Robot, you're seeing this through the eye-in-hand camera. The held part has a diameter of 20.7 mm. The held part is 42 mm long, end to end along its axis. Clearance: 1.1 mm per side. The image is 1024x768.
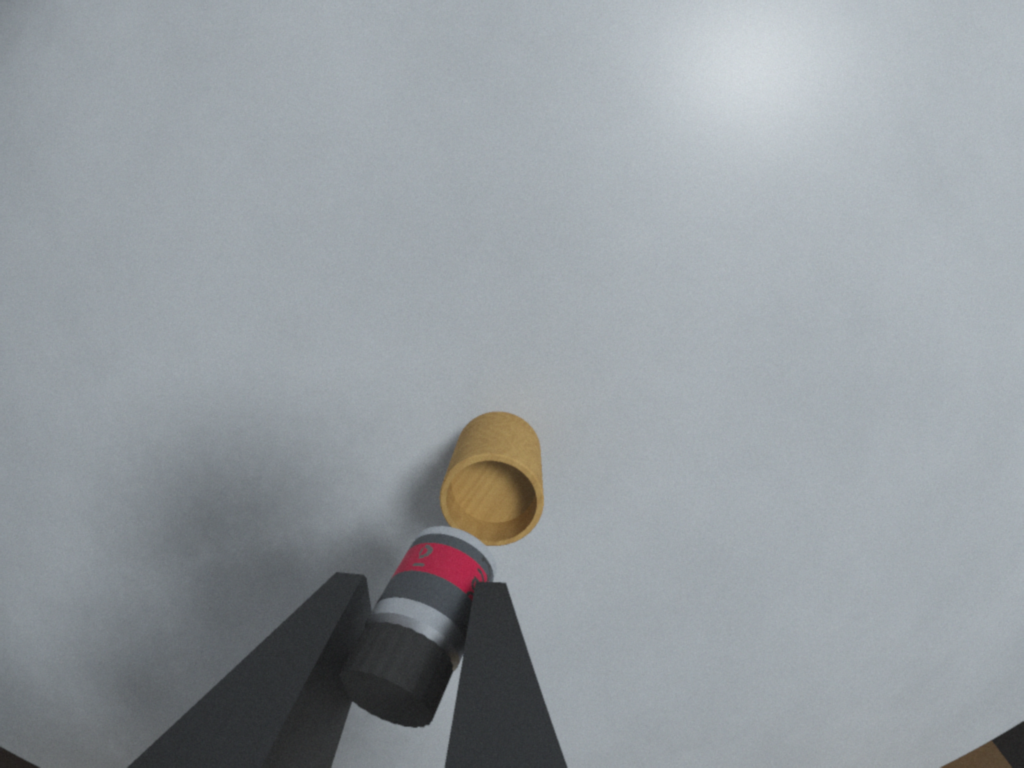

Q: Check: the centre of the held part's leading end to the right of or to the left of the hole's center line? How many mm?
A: left, 5.9 mm
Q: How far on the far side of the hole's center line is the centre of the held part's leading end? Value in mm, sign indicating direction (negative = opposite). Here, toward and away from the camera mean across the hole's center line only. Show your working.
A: Leading end at [457, 553], hole at [491, 502]
Gap along the axis ≈ 12.0 mm
Pushed straight in, it lands at [462, 529]
Its miss has a component of 31.4 px to the far side
Scale that way ≈ 3.43 px/mm
Offset = 31.4 / 3.43 = 9.2 mm
=> 9.2
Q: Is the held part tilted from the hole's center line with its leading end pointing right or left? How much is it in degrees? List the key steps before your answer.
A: Leading end at [457, 553]
30 mm back along its center line: [407, 652]
If it were straight, that would be at [439, 635]
The difference has a component of 29.3 px left
At about 5.15 px/mm, that's 29.3 / 5.15 = 5.7 mm
Its rear end leans asin(5.7 / 30) = 11° that way, so its leading end points right
=> right, 11°
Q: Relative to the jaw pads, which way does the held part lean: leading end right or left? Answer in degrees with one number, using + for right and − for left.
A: 13
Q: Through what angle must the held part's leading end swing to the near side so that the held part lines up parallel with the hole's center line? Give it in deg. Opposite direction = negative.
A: -15
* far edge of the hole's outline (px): [483, 540]
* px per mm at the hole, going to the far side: 3.5
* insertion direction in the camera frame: [0.02, -0.25, 0.97]
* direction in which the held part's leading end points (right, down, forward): [0.25, -0.45, 0.86]
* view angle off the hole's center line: 27°
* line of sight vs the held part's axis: 50°
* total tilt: 19°
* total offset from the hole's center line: 10.9 mm
